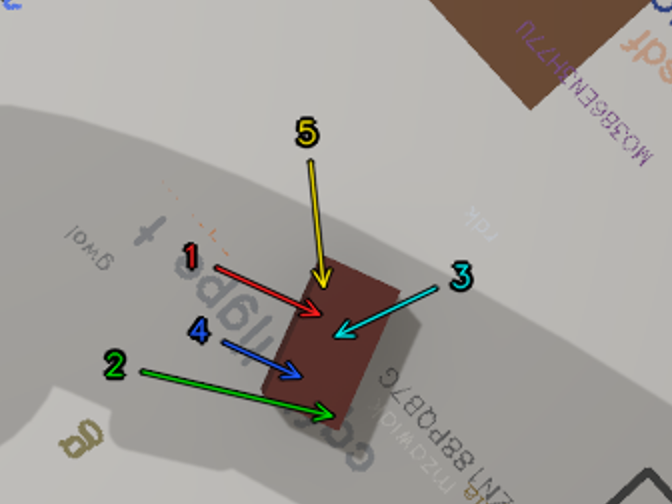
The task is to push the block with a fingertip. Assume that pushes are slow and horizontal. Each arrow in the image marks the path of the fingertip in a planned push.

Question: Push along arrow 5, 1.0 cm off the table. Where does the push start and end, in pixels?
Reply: From (310, 161) to (323, 286)

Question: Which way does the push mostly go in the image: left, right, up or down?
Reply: down

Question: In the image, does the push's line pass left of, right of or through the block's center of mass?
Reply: Through it

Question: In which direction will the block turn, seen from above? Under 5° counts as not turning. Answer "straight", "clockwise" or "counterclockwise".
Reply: straight
